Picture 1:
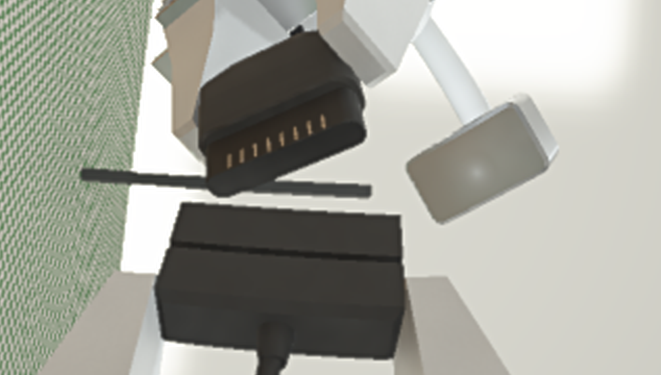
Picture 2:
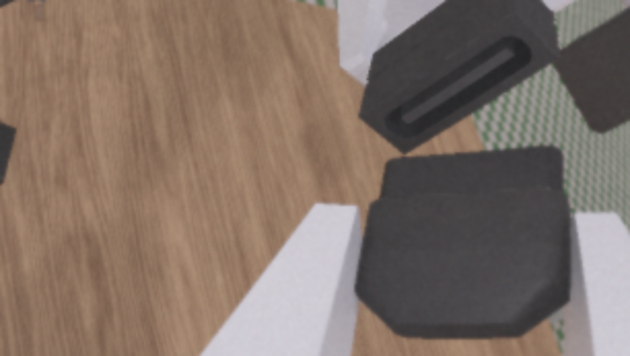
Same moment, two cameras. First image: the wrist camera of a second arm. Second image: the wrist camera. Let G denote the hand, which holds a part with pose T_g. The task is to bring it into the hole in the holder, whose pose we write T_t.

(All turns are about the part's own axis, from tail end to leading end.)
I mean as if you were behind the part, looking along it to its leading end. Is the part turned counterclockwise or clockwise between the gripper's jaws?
Counterclockwise
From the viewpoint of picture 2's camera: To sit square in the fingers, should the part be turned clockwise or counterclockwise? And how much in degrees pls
Clockwise, 15 deg
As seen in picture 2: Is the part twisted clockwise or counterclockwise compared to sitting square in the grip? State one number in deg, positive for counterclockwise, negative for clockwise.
15
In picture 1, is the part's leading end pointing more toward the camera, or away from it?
Toward
